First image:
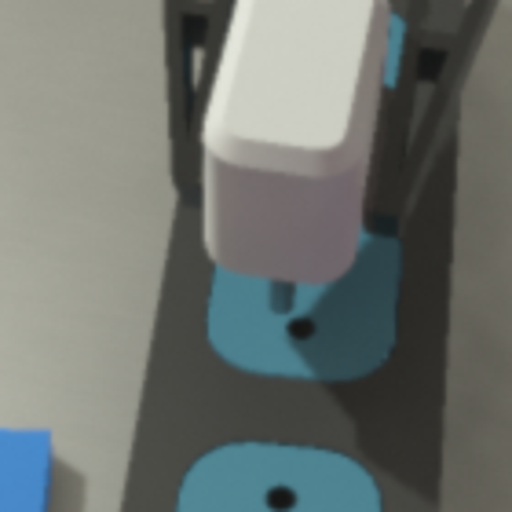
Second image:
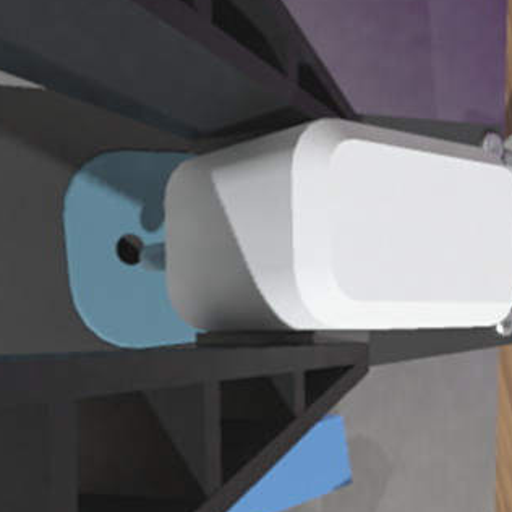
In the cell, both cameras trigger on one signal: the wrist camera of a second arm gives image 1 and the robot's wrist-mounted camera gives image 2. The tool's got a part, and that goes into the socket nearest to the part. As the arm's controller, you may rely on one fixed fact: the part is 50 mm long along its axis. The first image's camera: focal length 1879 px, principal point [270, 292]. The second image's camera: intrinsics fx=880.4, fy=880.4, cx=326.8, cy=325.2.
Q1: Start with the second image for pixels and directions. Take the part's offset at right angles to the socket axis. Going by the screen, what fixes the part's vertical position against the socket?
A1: Bring it higher
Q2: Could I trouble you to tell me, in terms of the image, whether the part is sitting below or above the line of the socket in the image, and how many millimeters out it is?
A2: Below, 2.7 mm
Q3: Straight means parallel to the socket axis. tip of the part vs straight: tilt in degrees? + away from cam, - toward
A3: -4°
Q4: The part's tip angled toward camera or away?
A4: toward
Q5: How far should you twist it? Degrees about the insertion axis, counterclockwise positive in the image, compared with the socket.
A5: +5
